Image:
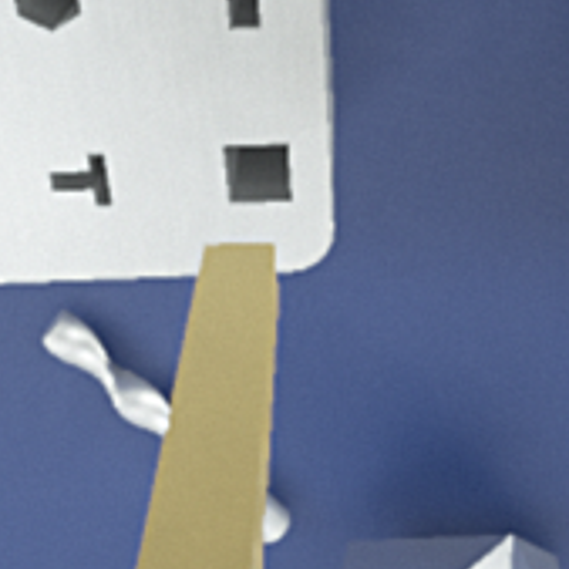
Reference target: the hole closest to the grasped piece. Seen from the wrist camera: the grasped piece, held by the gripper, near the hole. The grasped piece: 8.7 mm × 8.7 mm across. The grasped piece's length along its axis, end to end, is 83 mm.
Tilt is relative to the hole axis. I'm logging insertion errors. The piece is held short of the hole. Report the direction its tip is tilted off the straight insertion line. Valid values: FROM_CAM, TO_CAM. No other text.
FROM_CAM
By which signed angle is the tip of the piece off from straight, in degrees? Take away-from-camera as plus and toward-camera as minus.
+3.0°
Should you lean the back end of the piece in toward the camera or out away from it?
away
